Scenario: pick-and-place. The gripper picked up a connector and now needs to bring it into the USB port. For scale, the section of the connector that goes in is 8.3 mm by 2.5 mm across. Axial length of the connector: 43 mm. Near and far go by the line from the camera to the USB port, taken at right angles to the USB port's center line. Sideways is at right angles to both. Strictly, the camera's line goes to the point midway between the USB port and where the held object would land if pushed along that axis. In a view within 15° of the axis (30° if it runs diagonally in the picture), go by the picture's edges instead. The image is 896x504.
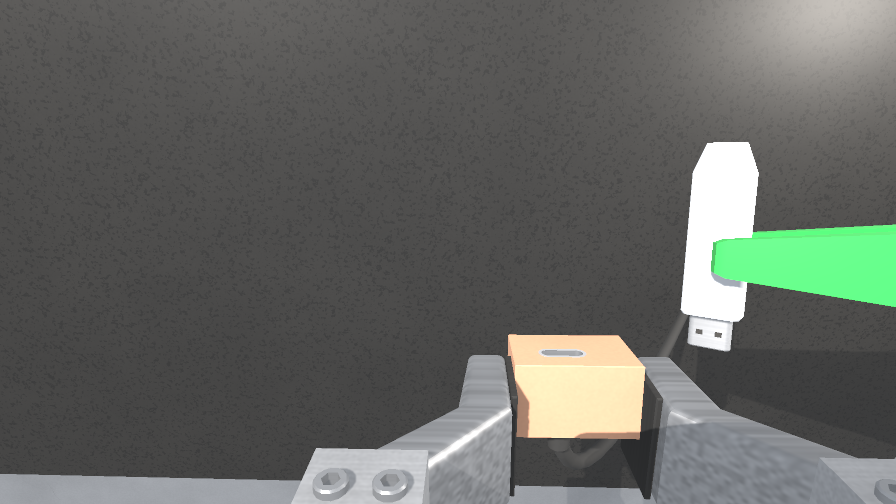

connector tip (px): [708, 347]
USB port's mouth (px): [562, 353]
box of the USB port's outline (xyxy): [541, 350, 583, 356]
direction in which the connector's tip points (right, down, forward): [-0.03, 0.99, 0.11]
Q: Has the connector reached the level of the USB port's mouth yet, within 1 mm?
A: yes
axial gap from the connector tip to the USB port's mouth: 0.8 mm
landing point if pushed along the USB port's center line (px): [707, 350]
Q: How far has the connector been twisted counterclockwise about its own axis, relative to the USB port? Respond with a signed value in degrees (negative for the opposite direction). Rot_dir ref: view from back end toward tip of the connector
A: -36
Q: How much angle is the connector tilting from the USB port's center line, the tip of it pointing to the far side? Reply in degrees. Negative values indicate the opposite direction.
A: -5
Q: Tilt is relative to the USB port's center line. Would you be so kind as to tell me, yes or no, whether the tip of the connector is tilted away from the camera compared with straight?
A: No
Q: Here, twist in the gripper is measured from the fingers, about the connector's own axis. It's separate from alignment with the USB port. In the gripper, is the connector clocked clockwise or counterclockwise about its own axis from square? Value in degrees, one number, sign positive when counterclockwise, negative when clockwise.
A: -23
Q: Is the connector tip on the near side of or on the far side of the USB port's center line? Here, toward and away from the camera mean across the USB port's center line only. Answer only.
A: far side
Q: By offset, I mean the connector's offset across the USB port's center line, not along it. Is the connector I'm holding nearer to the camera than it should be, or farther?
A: It's farther than it should be.
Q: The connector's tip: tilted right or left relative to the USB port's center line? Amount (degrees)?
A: 0°
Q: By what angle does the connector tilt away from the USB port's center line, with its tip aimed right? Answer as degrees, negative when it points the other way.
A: 0
